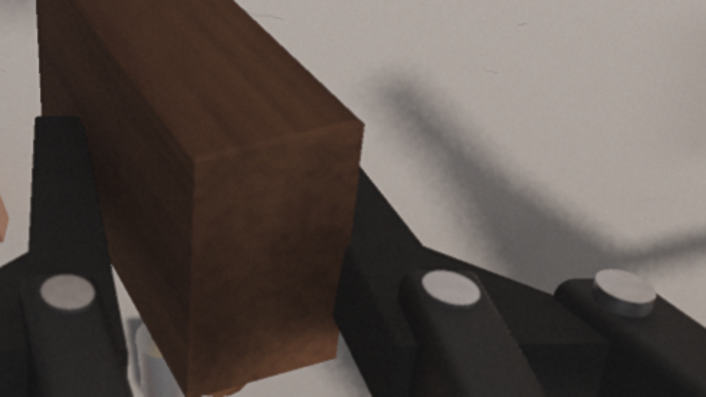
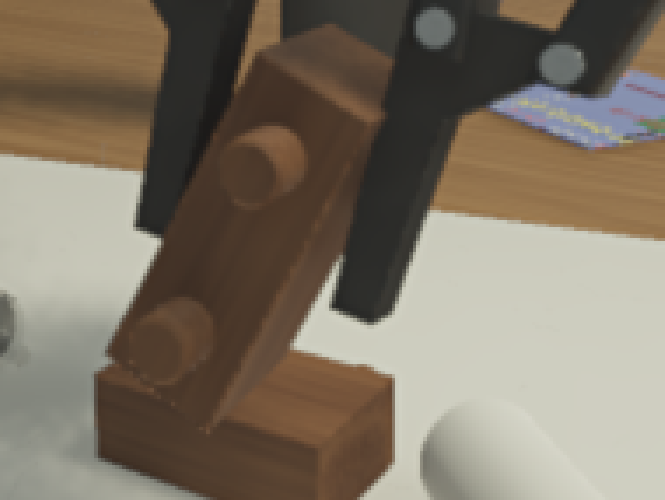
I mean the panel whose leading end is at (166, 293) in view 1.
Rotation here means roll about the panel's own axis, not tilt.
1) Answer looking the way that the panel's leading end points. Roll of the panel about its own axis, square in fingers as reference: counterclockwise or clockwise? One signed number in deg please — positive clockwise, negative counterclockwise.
-15

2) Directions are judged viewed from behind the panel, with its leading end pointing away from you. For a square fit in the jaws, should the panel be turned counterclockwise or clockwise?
clockwise
